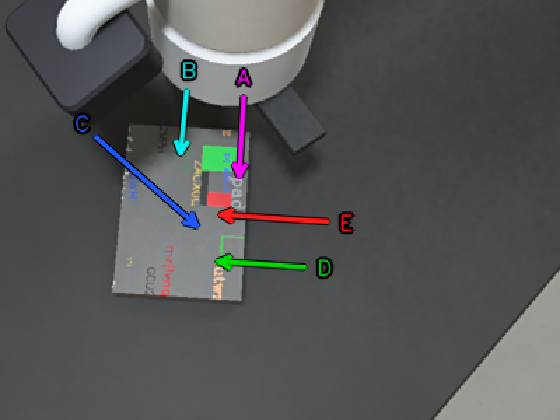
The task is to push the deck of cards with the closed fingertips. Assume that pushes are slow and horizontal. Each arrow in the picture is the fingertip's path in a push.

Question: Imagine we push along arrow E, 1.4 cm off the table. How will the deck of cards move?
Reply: It slides along with almost no turn.
